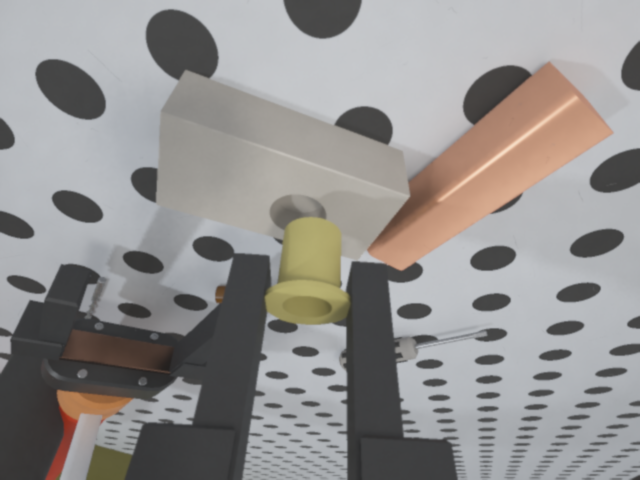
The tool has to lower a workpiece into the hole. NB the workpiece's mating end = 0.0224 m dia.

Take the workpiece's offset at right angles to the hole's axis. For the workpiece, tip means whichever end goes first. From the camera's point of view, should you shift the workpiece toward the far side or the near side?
The far side

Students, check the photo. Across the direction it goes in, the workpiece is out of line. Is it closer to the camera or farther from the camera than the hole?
Closer

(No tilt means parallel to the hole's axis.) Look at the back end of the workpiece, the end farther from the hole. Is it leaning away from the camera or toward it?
Away

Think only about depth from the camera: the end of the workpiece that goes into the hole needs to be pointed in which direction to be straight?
Away from the camera

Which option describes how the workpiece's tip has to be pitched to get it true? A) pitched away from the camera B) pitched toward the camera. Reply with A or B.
A

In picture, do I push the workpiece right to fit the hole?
No

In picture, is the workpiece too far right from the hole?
Yes

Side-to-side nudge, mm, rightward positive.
-6.9 mm
